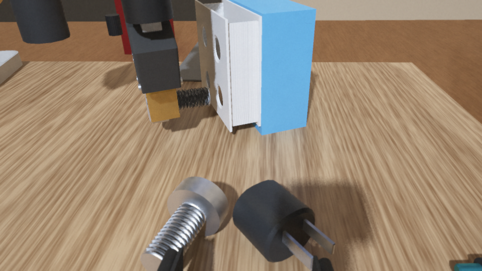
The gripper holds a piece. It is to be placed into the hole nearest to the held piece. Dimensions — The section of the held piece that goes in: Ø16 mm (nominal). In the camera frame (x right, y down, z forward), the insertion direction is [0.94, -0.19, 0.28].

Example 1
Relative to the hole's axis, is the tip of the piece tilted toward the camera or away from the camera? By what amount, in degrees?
3° away

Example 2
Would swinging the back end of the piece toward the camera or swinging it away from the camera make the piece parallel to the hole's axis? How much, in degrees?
3° away

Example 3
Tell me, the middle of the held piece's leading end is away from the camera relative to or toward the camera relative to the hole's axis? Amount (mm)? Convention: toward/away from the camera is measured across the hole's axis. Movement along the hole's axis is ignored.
Hard to tell from this view: somewhere between 3.0 mm toward and 12.0 mm away. A closer look or another angle would help.

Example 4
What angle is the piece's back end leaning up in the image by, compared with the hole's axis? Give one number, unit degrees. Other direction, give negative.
2
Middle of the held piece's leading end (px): [208, 96]
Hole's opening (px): [219, 96]
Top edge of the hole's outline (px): [217, 85]
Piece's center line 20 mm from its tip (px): [183, 99]
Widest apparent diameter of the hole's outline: 21 px
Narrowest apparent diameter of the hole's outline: 5 px
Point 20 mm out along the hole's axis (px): [194, 100]
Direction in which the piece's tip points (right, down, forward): [0.93, -0.16, 0.33]
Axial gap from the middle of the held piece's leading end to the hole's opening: 8.8 mm
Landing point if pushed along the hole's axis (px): [218, 94]
